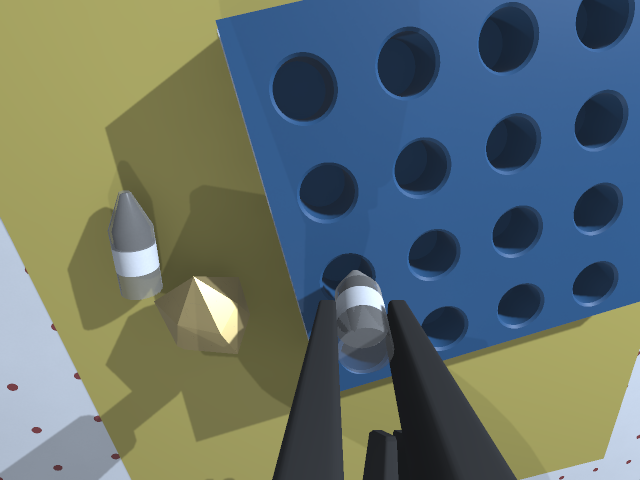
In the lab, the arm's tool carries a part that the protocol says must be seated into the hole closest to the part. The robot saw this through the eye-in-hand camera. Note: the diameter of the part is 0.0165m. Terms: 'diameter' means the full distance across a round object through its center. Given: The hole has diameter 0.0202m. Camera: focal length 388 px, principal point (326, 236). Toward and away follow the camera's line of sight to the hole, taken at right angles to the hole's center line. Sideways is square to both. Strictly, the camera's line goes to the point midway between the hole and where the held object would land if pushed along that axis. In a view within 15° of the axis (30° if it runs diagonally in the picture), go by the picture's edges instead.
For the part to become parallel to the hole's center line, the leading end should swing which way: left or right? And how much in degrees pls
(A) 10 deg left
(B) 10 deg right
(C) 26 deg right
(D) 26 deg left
A
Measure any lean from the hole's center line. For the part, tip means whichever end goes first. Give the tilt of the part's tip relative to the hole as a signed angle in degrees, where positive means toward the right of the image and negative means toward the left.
+10°
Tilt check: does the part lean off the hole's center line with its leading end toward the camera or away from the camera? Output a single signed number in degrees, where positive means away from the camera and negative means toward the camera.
0
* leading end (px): (355, 274)
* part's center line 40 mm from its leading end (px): (364, 342)
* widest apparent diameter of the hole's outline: 51 px
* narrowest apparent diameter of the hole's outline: 45 px
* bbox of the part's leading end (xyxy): [349, 269, 360, 278]
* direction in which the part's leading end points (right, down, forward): [0.00, -0.41, 0.91]
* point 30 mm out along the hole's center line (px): (367, 321)
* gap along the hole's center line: 0.5 mm
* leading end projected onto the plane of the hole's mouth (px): (354, 273)
